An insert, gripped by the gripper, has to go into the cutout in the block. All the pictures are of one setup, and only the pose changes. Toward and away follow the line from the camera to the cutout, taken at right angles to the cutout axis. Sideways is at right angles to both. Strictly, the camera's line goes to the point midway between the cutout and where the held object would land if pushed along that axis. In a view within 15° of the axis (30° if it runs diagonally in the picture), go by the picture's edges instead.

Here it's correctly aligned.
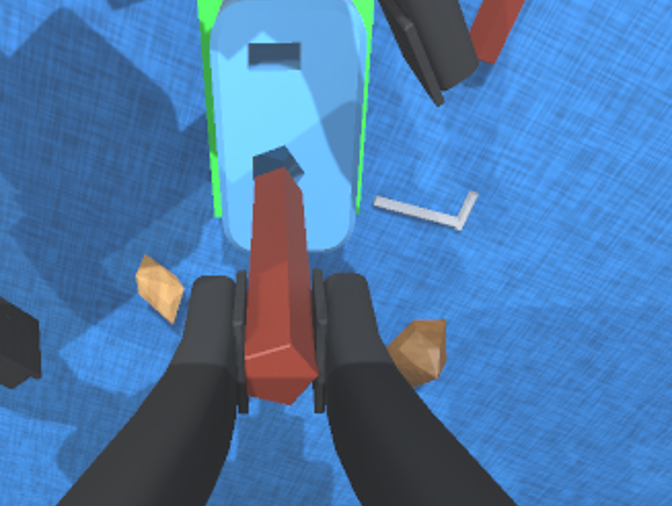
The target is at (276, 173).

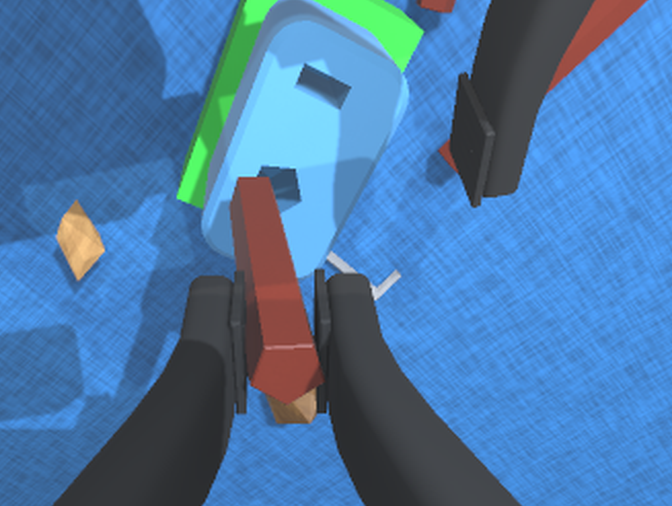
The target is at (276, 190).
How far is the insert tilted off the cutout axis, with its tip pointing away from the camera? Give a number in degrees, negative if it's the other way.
1
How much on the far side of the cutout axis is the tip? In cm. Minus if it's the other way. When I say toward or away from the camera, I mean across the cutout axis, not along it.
-0.24
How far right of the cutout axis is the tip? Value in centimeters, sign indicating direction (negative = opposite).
-0.56
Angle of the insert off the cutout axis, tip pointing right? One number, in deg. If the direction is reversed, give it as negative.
-4
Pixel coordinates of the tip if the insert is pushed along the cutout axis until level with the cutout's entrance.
(253, 181)

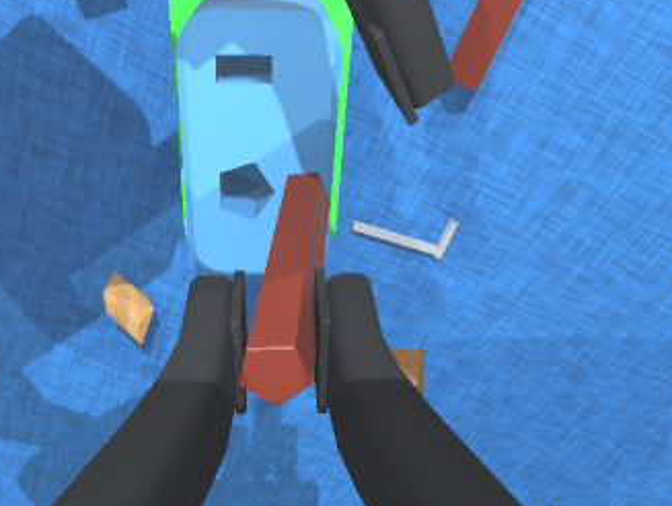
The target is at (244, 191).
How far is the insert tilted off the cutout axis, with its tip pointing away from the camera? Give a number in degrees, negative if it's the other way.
-1
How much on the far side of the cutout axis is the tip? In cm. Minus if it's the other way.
0.05
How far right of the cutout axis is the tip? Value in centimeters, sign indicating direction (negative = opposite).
1.41
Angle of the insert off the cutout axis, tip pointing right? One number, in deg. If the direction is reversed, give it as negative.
6
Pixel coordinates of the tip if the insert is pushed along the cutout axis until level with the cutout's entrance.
(304, 193)

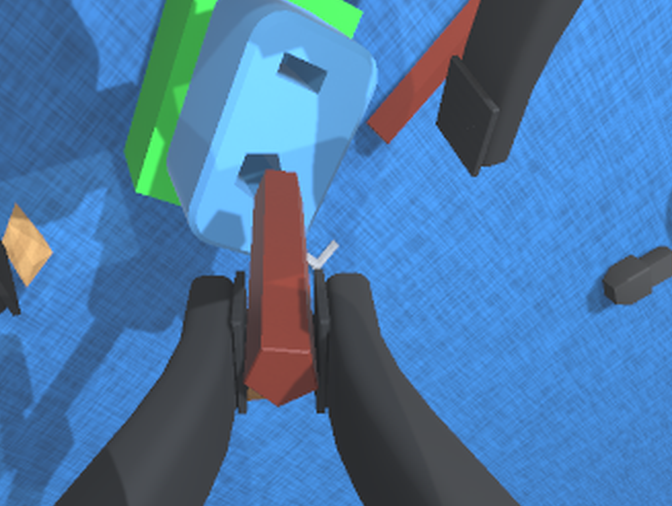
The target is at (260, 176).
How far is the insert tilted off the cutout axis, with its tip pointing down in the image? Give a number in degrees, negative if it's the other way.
2
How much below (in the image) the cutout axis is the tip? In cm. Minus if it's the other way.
-0.36
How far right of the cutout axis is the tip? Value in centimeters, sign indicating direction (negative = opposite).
-0.03
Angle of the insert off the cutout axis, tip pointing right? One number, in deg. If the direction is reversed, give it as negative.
15
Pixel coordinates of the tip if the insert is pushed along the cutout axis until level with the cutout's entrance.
(259, 162)

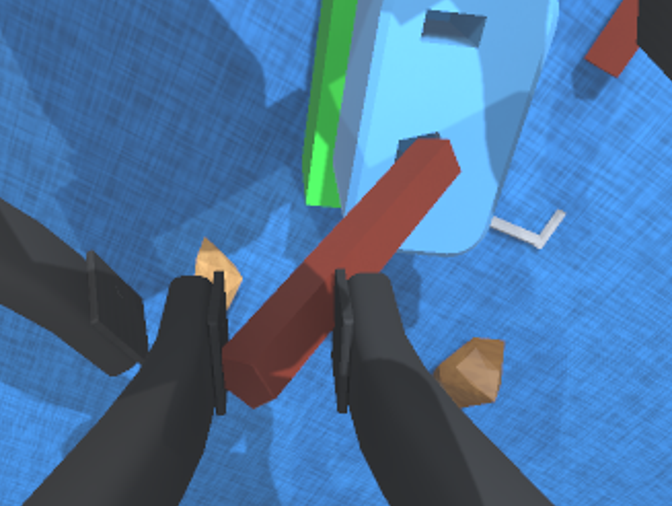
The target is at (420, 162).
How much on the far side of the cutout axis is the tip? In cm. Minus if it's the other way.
-0.06
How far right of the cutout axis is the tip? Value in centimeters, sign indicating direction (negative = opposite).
0.28
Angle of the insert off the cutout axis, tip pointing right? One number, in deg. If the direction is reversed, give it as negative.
34
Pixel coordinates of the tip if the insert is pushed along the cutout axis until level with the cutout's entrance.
(430, 153)
